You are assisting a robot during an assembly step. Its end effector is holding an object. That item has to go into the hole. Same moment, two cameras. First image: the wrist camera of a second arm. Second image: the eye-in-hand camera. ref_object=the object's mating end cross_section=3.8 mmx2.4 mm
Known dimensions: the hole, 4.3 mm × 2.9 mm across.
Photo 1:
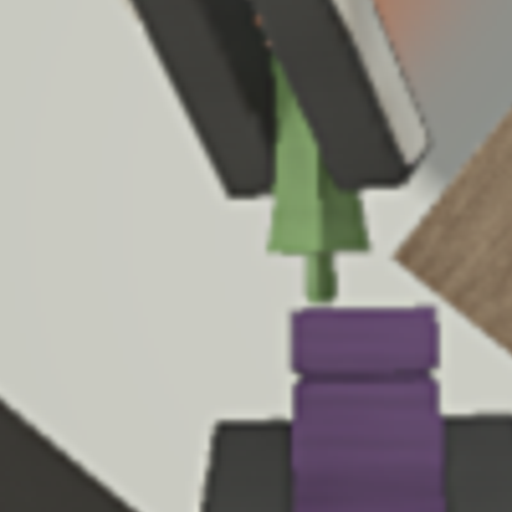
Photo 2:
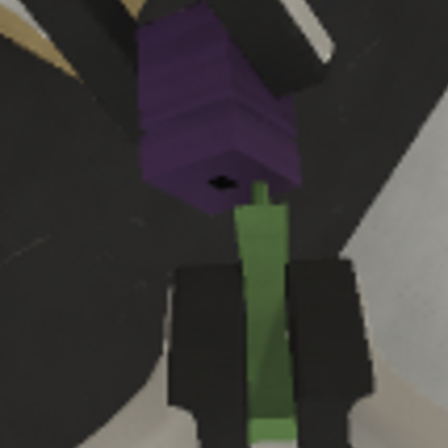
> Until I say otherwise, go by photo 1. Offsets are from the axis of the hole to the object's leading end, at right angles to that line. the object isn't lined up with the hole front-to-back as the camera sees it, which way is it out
back, away from the camera
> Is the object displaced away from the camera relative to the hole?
Yes
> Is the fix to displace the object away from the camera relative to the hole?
No
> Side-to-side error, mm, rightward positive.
-4.5 mm
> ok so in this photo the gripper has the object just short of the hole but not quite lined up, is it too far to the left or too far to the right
too far to the left
